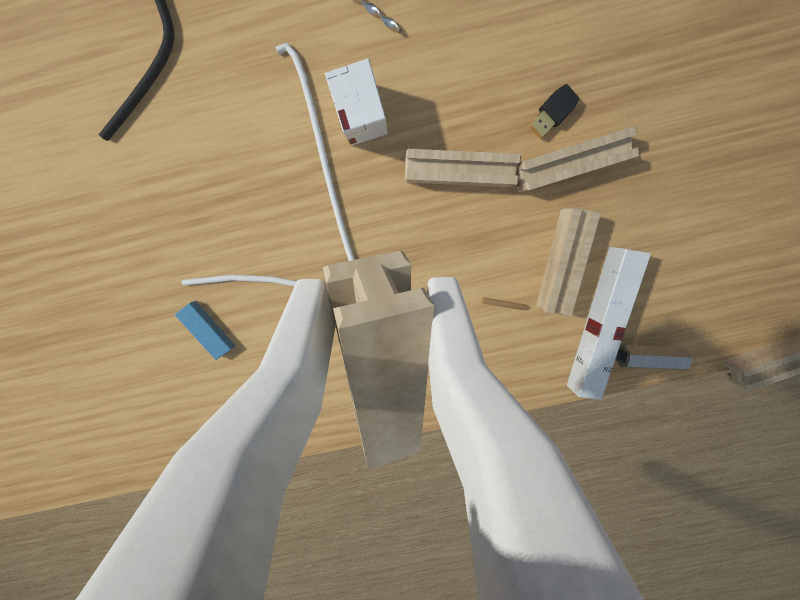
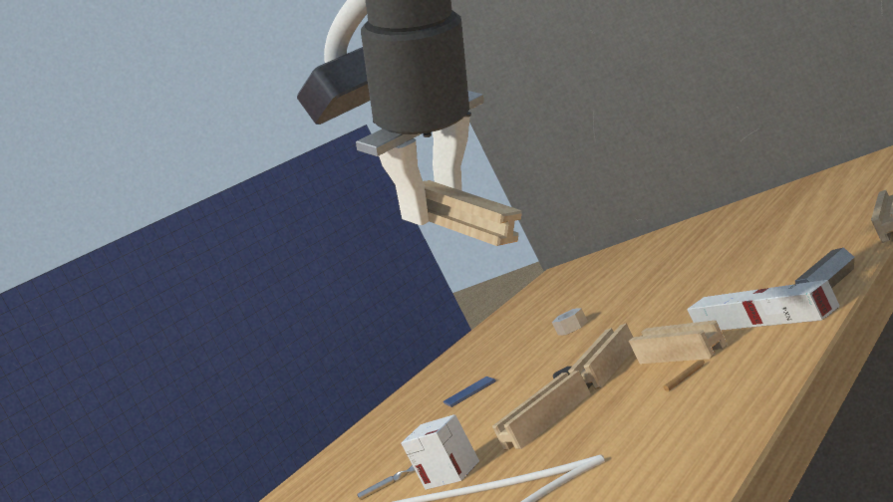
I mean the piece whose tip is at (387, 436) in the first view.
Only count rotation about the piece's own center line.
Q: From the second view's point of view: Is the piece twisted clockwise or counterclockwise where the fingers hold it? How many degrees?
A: clockwise, 17°
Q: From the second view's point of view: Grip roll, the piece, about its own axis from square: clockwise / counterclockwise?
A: clockwise
